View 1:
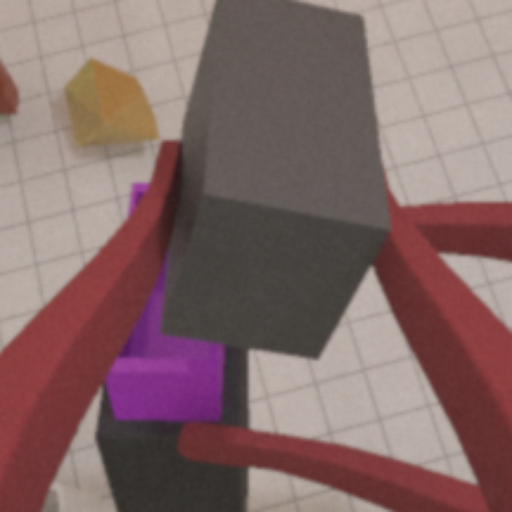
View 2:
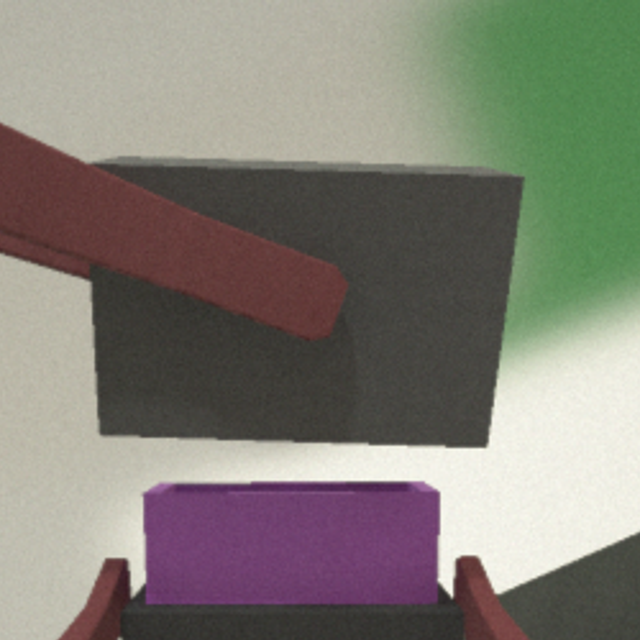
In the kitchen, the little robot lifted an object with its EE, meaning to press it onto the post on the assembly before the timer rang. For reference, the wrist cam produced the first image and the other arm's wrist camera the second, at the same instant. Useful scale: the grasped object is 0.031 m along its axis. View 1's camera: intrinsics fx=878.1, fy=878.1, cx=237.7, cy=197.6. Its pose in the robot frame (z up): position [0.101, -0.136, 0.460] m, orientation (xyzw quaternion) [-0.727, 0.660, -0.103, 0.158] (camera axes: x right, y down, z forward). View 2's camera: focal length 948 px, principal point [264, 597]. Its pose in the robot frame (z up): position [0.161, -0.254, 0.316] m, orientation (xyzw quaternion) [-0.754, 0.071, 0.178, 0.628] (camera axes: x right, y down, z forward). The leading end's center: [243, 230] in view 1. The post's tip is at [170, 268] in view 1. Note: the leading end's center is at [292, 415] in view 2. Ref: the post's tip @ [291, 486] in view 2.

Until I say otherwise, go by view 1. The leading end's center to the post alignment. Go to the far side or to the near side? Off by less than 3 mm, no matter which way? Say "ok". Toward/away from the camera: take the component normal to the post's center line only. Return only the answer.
ok
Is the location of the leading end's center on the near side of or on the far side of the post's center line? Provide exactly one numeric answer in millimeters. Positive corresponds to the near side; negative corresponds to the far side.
1.2
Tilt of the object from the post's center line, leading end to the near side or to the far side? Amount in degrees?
Near side, 0.7 deg
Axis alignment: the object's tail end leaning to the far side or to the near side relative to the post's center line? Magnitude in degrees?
Far side, 0.7 deg
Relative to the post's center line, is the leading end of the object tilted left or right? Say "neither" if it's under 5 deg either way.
Left
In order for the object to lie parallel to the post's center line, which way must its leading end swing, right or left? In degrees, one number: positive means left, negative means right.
-15.1
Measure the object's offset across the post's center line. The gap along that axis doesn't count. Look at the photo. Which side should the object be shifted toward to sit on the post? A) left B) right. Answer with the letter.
A
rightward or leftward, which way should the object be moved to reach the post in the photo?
leftward
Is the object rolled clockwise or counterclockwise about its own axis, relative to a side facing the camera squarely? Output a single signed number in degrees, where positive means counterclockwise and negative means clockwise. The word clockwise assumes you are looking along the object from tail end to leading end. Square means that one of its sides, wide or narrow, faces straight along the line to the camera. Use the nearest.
13.9
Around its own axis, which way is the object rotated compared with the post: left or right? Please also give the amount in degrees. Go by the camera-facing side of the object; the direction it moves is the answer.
0.0 deg
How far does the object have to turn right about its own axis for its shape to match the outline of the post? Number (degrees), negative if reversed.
0.0
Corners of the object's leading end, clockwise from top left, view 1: [182, 122], [308, 148], [317, 361], [159, 335]
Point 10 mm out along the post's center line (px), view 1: [166, 233]
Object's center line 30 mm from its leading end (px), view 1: [293, 97]
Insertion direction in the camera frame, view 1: [0.02, 0.67, 0.74]
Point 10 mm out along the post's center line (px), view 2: [290, 419]
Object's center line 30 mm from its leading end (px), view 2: [302, 174]
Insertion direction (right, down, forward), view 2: [0.01, 0.98, 0.20]
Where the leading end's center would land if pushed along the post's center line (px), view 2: [293, 495]
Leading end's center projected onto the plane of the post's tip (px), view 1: [244, 268]
